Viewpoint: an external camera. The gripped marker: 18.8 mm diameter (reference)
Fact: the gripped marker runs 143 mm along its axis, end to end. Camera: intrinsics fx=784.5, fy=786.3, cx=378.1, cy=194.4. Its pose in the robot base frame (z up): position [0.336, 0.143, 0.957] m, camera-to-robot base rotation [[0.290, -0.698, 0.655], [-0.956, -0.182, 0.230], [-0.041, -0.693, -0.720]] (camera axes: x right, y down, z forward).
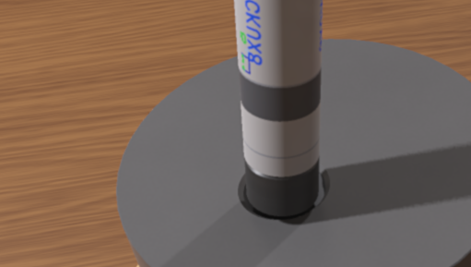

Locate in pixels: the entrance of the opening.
[284, 185]
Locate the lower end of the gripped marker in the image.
[282, 193]
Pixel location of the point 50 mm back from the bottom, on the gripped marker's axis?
[279, 26]
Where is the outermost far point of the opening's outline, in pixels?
[278, 158]
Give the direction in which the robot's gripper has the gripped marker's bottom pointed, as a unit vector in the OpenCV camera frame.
[-0.07, 0.73, 0.68]
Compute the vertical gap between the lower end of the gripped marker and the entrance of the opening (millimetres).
3 mm
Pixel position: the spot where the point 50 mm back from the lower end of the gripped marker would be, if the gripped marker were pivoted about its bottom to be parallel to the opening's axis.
[253, 33]
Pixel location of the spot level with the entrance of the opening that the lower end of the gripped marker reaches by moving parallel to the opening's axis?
[284, 200]
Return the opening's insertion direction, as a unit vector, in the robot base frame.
[0.00, 0.00, -1.00]
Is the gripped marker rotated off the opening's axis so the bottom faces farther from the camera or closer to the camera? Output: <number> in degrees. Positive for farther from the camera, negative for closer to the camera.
-2
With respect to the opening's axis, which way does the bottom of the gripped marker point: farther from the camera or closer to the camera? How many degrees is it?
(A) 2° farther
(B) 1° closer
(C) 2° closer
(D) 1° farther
C
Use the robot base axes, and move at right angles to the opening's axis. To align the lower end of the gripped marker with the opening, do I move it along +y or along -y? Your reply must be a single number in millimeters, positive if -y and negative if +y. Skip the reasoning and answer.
-2
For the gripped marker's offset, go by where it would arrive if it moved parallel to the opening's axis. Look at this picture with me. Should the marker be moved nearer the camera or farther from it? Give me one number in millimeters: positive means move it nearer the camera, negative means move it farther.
-6 mm
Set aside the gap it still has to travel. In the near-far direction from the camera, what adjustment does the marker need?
Move it farther from the camera.
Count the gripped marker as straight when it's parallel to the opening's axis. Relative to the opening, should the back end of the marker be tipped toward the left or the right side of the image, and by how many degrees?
Toward the left side, 7 degrees
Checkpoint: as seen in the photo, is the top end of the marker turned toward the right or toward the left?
right
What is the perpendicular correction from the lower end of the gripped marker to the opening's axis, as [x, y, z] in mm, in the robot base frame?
[5.2, 2.1, 0.0]
